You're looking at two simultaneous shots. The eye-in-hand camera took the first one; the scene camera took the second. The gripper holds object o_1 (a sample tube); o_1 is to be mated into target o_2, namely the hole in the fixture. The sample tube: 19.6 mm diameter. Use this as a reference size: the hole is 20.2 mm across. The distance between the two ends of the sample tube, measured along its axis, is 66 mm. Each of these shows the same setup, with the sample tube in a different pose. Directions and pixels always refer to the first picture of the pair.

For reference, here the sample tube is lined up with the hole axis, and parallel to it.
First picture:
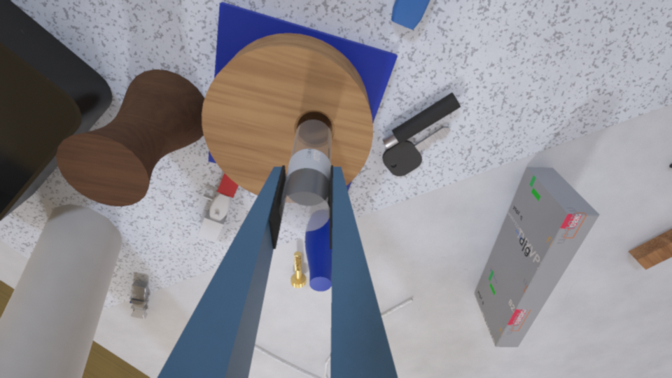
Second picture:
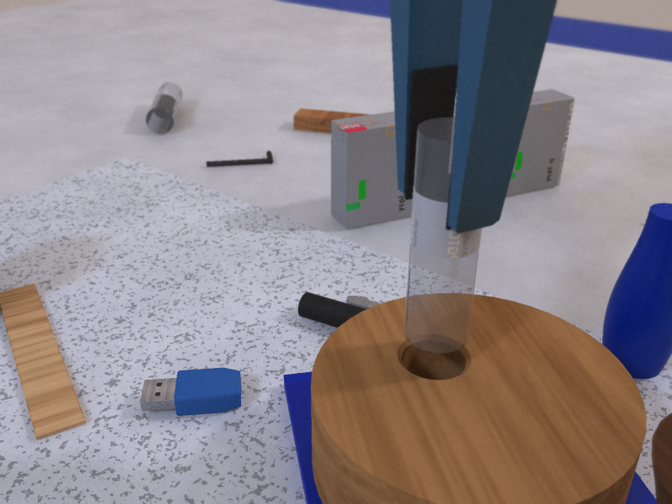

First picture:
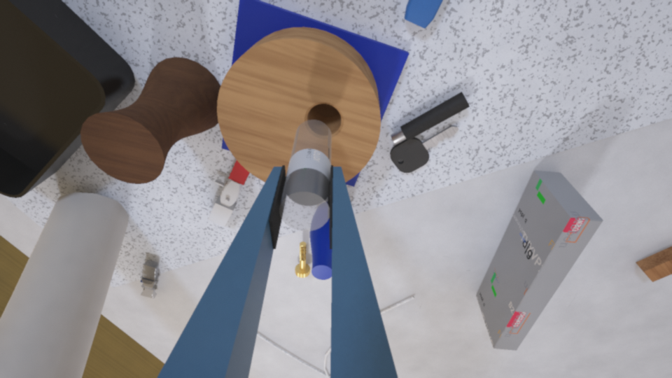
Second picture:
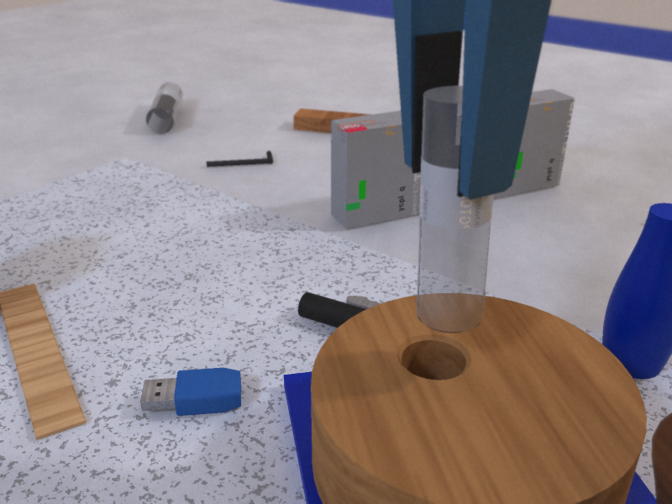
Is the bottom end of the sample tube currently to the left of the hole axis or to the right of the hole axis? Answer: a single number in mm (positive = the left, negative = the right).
3.6

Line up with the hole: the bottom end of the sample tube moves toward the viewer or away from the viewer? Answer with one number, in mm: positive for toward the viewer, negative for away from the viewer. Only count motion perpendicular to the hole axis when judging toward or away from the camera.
2.1
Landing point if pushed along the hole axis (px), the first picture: (317, 122)
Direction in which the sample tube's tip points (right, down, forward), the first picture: [0.00, -0.57, 0.82]
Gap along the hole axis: 17.0 mm

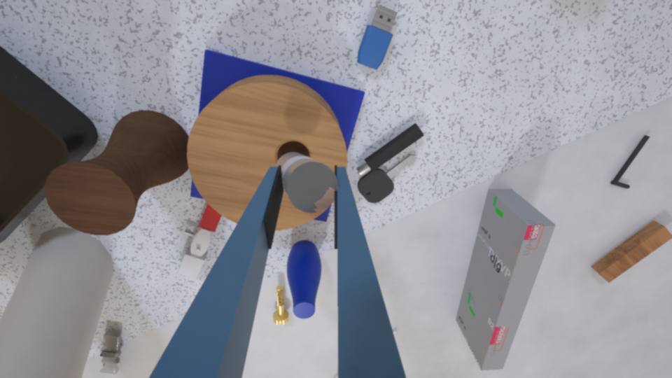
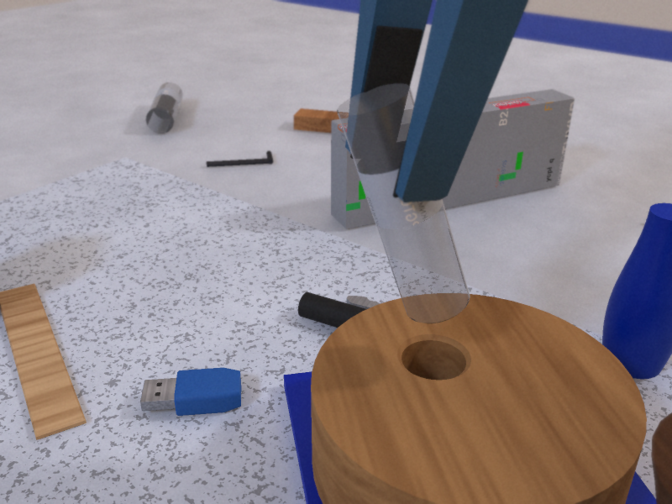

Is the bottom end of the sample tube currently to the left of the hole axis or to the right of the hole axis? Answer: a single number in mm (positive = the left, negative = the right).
-0.2

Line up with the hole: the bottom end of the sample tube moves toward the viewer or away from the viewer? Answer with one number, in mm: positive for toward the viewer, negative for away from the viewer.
-0.1
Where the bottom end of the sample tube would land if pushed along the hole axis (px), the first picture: (293, 157)
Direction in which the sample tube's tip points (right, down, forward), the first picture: [-0.23, -0.16, 0.96]
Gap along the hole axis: 18.9 mm
